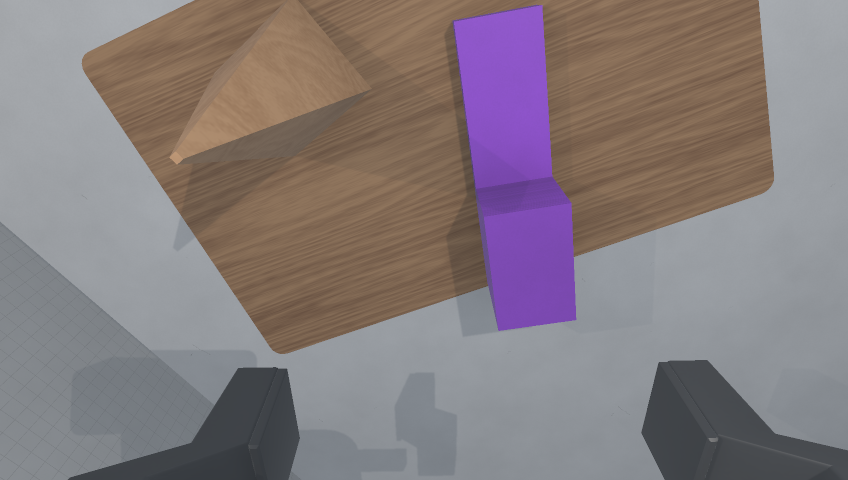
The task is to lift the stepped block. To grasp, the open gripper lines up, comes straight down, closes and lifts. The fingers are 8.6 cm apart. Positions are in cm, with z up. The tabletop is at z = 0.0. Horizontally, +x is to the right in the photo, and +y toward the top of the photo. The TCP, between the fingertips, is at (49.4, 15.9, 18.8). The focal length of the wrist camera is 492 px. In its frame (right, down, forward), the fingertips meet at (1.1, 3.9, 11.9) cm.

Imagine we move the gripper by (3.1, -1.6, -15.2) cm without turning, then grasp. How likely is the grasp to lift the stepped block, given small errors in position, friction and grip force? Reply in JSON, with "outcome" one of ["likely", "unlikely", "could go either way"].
{"outcome": "likely"}
